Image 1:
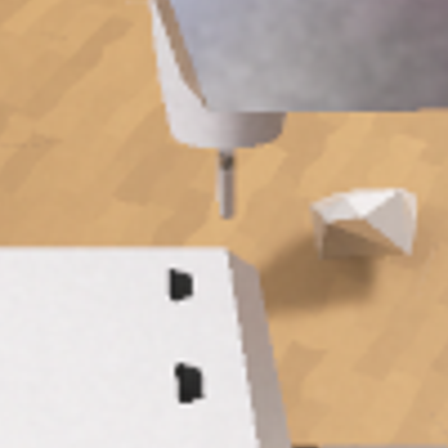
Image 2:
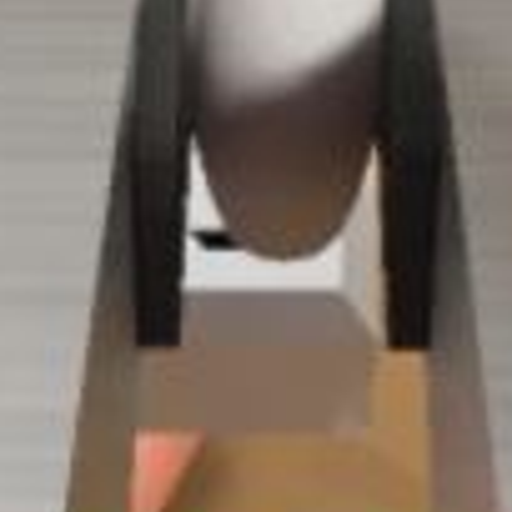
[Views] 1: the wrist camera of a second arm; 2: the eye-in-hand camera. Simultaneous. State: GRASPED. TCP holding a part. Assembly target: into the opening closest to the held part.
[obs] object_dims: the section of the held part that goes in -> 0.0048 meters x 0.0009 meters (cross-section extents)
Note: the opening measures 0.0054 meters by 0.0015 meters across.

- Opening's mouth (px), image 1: [180, 284]
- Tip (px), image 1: [226, 207]
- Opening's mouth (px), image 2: [236, 239]
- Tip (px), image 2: [284, 252]
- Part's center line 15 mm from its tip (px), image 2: [285, 111]
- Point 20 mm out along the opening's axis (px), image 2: [233, 60]
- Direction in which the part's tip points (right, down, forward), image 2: [0.00, 0.63, 0.78]
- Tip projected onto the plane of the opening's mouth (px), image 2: [283, 284]
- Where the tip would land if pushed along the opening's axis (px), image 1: [225, 268]

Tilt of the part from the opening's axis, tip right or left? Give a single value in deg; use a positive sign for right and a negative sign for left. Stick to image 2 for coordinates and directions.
0

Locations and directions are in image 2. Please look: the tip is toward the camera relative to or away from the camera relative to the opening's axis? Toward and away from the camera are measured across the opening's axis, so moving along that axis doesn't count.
Toward

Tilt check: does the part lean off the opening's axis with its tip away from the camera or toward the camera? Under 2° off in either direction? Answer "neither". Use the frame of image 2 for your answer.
neither

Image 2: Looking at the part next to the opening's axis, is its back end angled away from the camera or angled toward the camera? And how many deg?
Away, 1°

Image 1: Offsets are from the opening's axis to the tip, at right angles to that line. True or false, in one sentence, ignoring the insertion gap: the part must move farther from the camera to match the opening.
False, it must not move farther from the camera.
